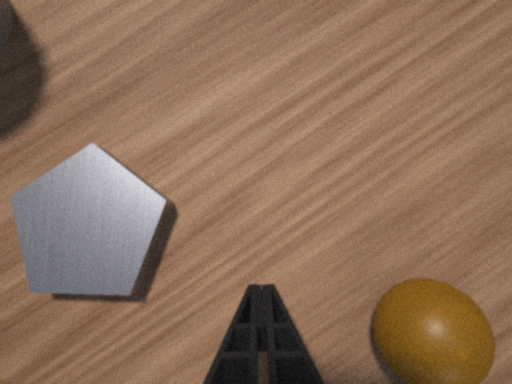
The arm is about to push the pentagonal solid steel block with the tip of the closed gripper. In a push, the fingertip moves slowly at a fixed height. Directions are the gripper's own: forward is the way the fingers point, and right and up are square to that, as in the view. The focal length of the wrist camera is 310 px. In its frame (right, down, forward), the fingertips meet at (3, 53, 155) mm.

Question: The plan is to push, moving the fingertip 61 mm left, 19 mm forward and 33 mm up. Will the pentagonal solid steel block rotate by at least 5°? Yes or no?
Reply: Yes

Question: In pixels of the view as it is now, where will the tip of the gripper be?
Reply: (141, 223)

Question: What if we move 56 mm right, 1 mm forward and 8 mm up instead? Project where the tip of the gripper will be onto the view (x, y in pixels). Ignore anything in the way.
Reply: (374, 280)
